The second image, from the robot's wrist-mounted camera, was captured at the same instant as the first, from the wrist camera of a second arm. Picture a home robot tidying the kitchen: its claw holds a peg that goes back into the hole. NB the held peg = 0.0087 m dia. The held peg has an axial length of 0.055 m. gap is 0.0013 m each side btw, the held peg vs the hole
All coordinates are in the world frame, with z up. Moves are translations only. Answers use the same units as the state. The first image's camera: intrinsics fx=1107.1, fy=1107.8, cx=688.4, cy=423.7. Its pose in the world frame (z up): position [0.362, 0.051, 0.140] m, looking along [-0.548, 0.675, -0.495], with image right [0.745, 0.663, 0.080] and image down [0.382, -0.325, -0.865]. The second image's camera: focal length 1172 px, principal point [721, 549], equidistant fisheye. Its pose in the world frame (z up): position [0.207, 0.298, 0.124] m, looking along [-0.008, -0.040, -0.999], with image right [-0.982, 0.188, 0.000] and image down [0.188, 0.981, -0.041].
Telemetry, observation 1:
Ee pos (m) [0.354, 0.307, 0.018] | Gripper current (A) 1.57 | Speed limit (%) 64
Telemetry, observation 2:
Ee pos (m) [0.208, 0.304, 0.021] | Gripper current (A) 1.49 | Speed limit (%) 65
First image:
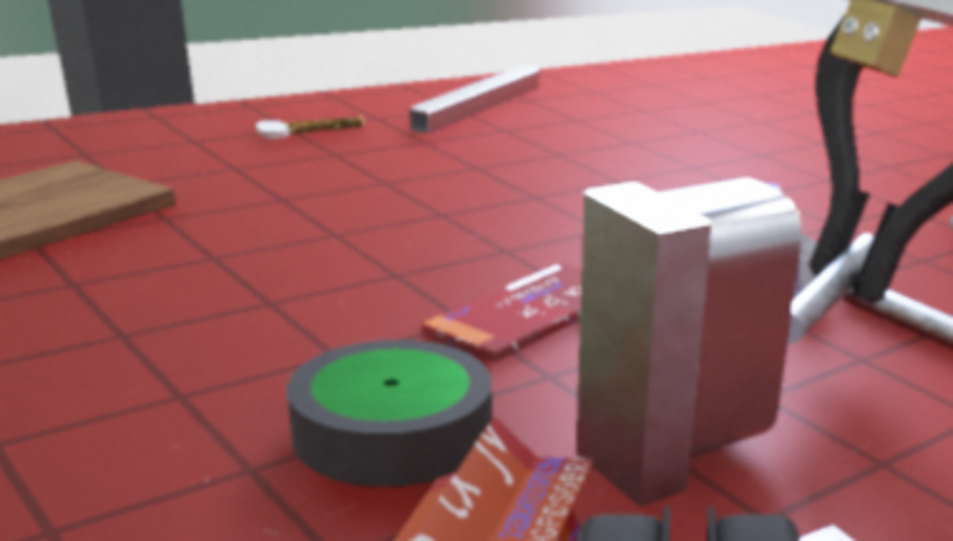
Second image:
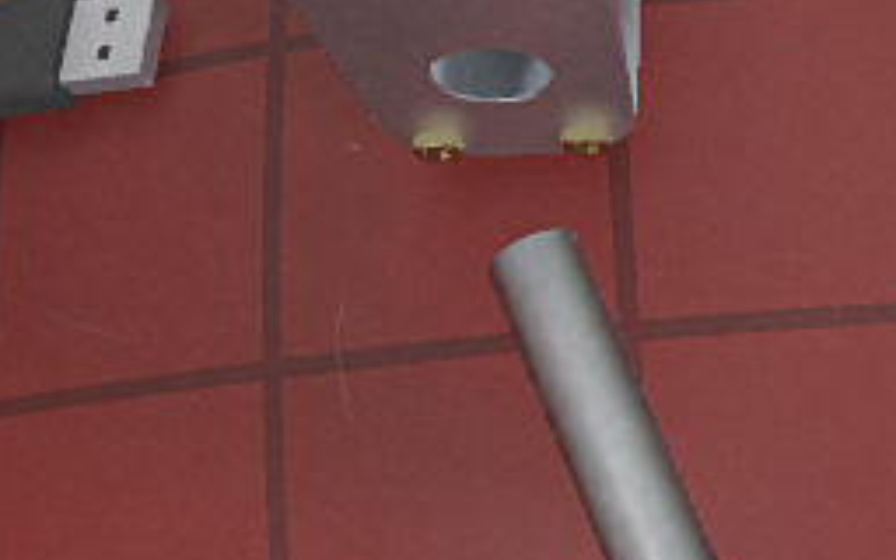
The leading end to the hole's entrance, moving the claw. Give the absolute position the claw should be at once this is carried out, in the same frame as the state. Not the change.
[0.209, 0.286, 0.022]
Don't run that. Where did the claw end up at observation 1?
[0.354, 0.307, 0.018]
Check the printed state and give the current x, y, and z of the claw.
[0.208, 0.304, 0.021]
